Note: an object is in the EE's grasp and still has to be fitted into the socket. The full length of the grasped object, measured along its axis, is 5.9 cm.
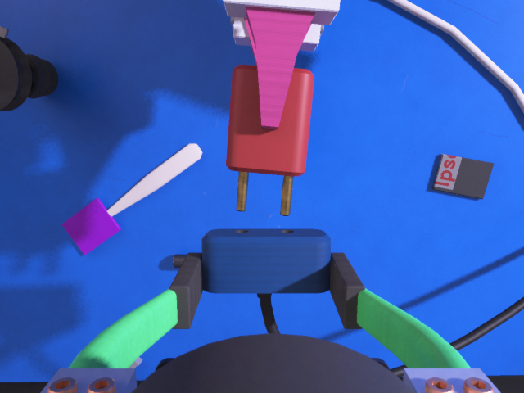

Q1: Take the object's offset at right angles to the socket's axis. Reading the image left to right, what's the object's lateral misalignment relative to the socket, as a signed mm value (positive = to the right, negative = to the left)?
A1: -0.7 mm

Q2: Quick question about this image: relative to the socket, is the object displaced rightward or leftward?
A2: It's displaced leftward.

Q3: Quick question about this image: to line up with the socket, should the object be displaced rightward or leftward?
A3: It should be displaced rightward.

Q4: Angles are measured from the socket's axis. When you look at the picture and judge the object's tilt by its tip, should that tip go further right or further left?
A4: The tip should go further right.

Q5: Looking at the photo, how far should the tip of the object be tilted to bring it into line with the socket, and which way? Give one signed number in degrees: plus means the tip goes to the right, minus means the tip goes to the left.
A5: 5°

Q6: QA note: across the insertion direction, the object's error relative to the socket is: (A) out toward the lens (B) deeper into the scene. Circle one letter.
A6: B
